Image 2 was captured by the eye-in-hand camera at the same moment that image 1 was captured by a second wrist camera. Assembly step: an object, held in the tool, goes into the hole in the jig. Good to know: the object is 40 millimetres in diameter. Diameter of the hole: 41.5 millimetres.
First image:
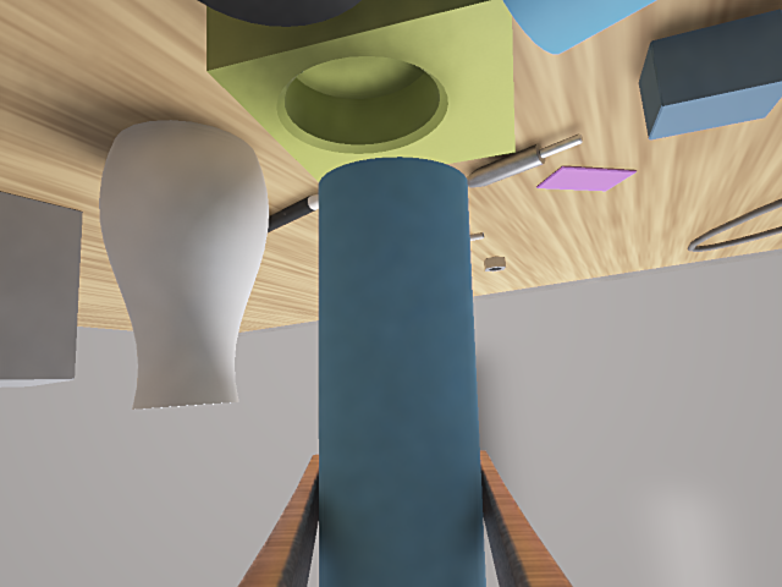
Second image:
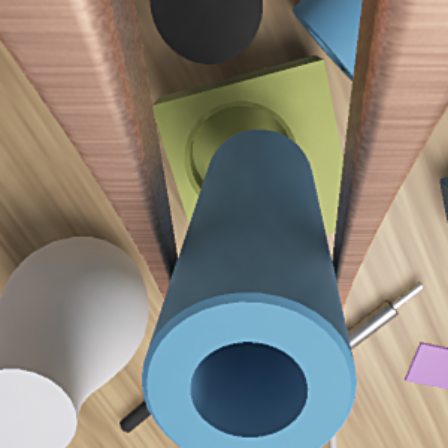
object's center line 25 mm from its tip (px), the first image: (395, 279)
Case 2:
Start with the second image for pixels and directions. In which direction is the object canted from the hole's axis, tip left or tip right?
right
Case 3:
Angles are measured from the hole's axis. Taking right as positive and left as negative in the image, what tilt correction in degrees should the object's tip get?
-2.7°
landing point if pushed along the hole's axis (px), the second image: (258, 170)
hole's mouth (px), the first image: (363, 113)
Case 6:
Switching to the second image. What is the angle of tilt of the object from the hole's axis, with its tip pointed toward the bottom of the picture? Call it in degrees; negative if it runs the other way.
-2.4
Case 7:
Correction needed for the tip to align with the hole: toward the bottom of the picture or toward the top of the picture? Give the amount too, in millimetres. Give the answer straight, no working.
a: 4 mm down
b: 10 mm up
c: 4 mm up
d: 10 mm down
c
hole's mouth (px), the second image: (241, 160)
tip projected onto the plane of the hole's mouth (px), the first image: (387, 119)
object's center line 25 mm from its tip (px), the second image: (258, 206)
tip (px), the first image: (393, 188)
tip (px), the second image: (259, 184)
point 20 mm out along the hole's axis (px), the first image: (368, 182)
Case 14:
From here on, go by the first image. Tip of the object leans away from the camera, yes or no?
No
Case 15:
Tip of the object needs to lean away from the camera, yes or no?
Yes
